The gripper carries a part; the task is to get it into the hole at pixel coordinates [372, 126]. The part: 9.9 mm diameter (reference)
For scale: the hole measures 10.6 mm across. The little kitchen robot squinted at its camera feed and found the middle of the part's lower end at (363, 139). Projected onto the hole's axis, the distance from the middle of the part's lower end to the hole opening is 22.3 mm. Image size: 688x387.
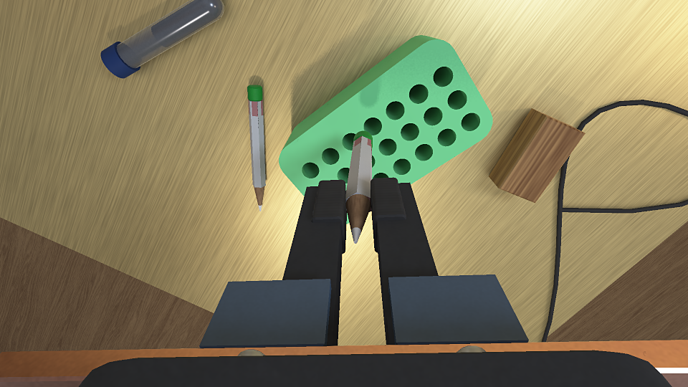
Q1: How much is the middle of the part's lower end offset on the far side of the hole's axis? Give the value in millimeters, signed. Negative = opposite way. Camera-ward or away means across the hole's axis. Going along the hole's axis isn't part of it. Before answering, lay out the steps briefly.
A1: Leading end at (363, 139), hole at (372, 126)
Gap along the axis ≈ 22.3 mm
Pushed straight in, it lands at (362, 127)
Its miss has a component of 0.0 px away from the camera
Scale that way ≈ 1.71 px/mm
Offset = 0.0 / 1.71 = 0.0 mm
=> 0.0

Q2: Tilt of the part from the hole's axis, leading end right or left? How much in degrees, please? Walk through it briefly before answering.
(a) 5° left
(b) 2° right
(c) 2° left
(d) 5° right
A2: Leading end at (363, 139)
50 mm back along its center line: (360, 177)
If it were straight, that would be at (365, 177)
The difference has a component of 5.3 px left
At about 2.53 px/mm, that's 5.3 / 2.53 = 2.1 mm
Its back end leans asin(2.1 / 50) = 2° that way, so its leading end points right
=> b
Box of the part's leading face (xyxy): [355, 132, 370, 146]
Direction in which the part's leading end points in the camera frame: [0.07, -0.44, 0.90]
